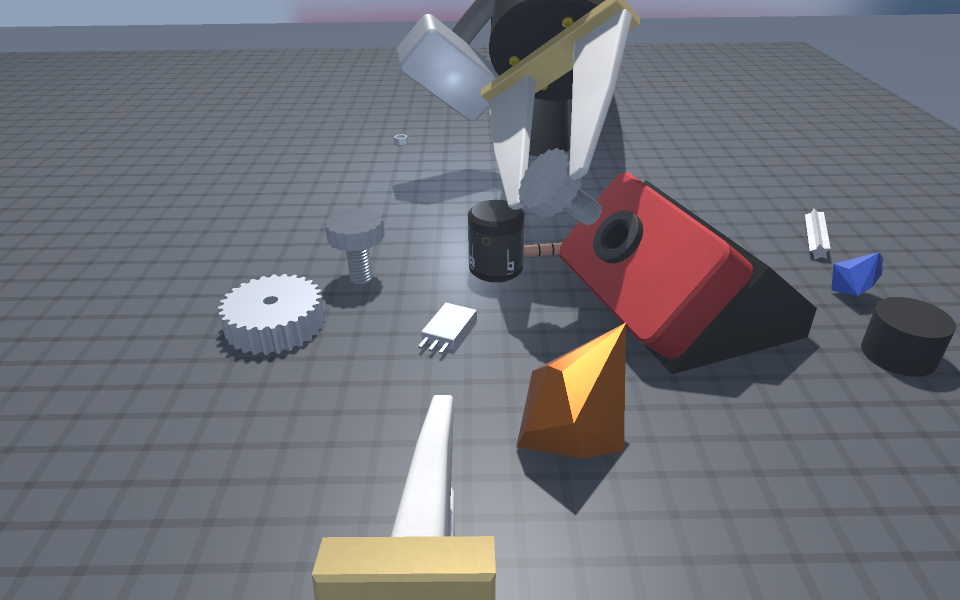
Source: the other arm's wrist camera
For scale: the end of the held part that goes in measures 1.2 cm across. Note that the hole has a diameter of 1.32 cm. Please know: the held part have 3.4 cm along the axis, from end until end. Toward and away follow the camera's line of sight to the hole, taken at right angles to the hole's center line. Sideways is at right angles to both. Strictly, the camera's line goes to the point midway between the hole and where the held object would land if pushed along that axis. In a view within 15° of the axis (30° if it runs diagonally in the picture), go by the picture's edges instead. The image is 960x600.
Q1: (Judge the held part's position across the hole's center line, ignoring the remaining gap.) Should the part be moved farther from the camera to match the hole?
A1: No
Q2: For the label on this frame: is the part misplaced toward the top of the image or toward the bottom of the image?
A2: Top
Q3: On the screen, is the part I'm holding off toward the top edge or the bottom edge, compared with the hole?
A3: top
